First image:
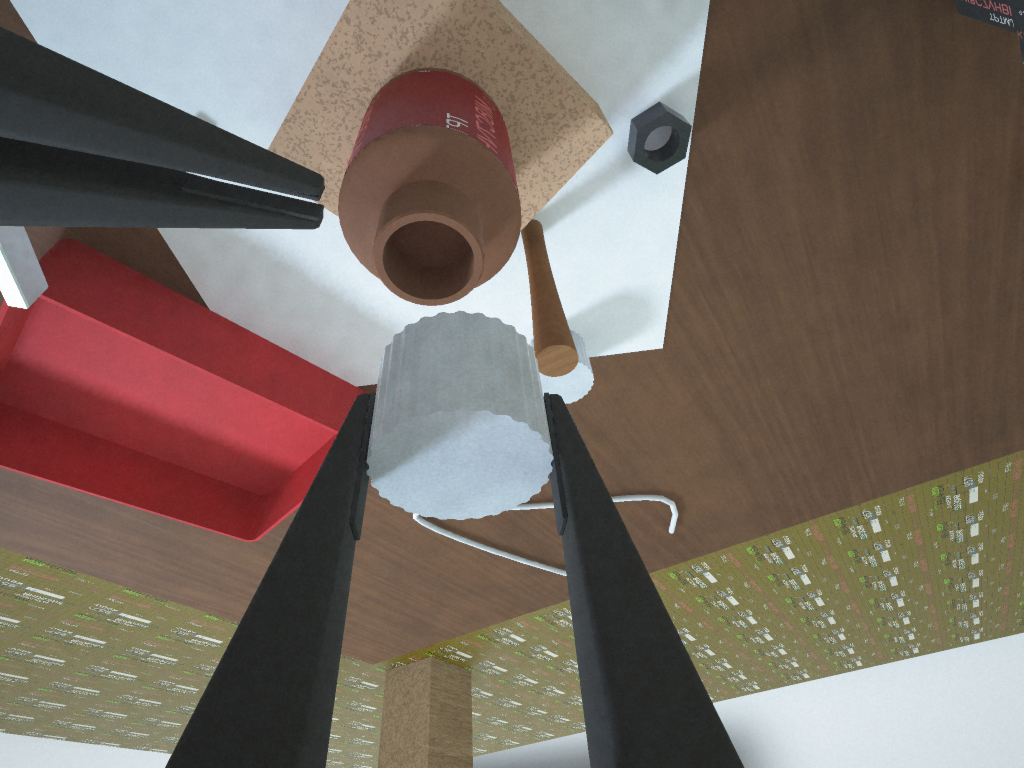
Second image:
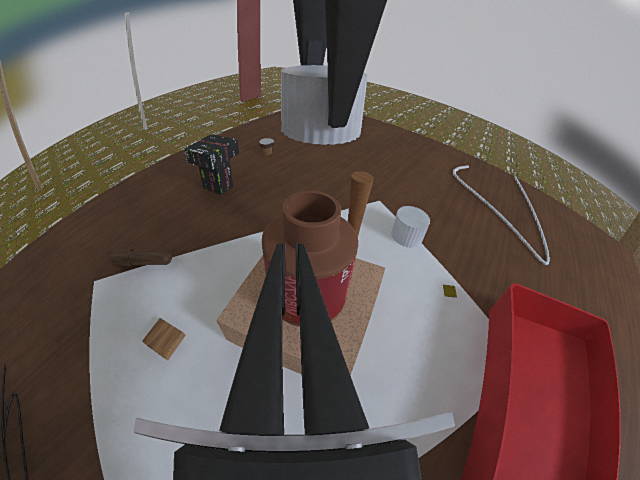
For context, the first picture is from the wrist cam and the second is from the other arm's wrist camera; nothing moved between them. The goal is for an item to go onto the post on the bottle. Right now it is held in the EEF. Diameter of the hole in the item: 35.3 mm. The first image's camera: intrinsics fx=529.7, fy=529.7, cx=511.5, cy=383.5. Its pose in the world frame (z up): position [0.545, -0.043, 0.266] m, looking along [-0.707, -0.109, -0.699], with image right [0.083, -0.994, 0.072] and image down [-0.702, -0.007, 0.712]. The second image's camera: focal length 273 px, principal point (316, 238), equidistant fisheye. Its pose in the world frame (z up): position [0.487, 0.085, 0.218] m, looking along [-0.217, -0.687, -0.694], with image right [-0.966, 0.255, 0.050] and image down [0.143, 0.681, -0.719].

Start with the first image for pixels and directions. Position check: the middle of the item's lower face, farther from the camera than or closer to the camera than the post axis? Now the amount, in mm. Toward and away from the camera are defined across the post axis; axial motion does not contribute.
farther, 5 mm
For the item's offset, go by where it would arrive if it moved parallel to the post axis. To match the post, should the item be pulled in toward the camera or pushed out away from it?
Pulled in
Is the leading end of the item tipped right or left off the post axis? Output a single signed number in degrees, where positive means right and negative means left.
0
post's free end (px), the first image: (429, 262)
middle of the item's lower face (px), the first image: (460, 373)
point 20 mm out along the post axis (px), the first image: (426, 301)
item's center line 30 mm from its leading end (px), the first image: (461, 467)
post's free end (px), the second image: (311, 206)
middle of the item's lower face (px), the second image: (321, 128)
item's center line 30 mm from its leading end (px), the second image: (324, 72)
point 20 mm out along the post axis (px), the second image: (313, 176)
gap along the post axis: 43 mm
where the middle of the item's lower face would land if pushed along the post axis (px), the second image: (316, 196)
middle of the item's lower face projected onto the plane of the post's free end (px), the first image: (459, 278)
